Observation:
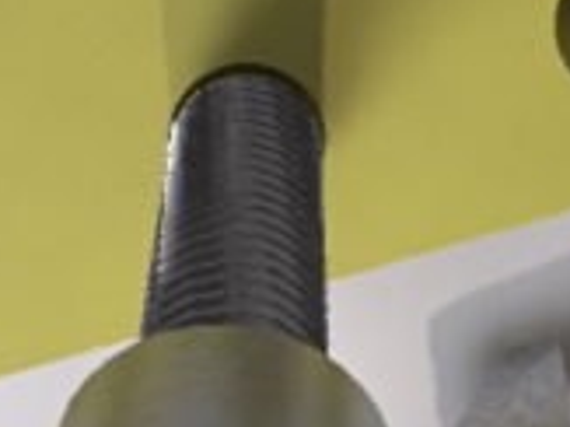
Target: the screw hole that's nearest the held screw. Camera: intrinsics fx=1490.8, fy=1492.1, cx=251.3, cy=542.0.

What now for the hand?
It's lined up and straight, so slide it straight in.
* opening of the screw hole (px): [247, 140]
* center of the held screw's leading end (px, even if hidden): [246, 146]
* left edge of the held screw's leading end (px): [176, 141]
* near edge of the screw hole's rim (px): [252, 62]
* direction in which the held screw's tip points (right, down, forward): [0.03, -0.62, 0.78]
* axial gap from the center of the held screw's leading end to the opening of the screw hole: 1.9 mm
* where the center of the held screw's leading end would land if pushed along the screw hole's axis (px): [247, 140]
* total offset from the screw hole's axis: 0.0 mm
